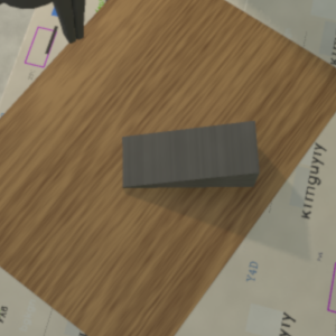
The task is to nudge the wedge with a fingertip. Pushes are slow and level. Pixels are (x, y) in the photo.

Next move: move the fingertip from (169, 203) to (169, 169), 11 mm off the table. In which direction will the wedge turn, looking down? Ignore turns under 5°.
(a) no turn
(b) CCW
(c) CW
c
